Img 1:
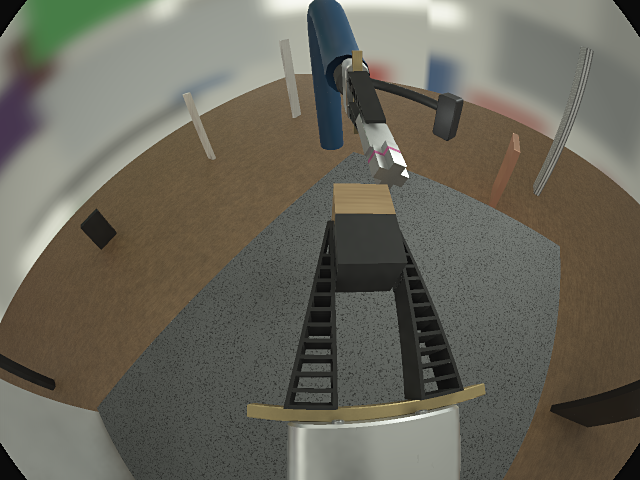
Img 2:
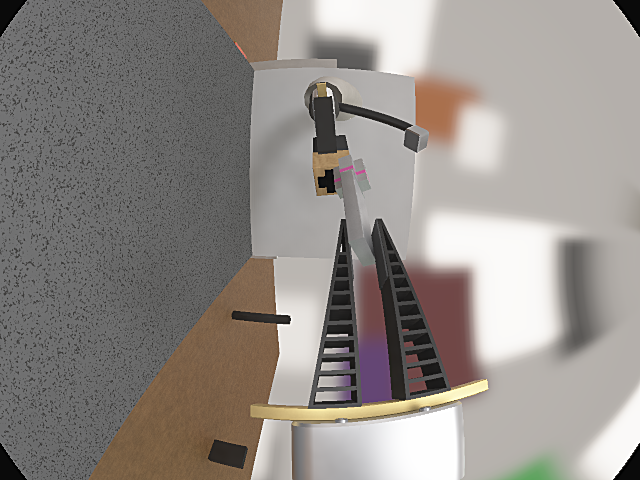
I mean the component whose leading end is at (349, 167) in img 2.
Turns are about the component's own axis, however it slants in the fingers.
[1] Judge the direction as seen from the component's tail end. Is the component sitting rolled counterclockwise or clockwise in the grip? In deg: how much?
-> counterclockwise, 24°

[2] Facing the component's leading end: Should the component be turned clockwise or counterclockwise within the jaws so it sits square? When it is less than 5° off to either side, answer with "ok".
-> counterclockwise
